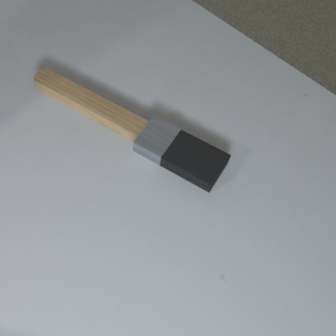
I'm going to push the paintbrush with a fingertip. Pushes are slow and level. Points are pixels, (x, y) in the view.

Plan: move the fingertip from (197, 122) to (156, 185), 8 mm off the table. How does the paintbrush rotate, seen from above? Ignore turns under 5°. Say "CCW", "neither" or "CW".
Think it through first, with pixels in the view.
In the view, it goes mostly down.
The center of mass is at (135, 128).
The push's line passes right of the center of mass.
Pushing down, right of the center of mass, turns it clockwise.
Answer: CW
